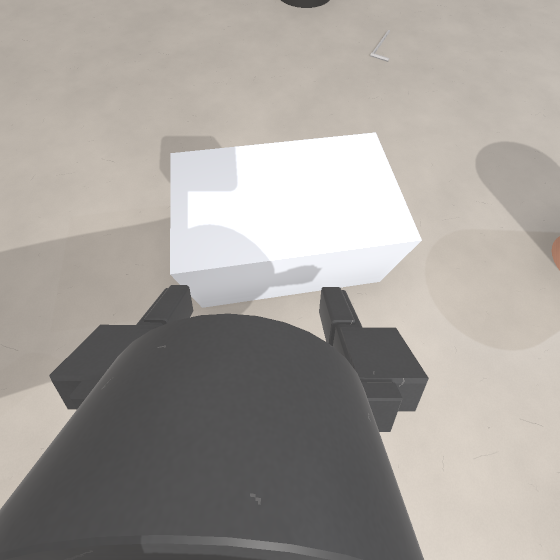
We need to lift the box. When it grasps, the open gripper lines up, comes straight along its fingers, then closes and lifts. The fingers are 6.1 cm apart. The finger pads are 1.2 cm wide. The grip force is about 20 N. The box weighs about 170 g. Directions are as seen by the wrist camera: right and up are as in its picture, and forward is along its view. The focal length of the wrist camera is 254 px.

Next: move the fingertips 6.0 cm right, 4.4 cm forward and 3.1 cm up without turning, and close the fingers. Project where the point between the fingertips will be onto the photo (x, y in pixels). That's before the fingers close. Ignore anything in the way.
(355, 247)

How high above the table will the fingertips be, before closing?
3.5 cm

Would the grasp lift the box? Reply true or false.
false
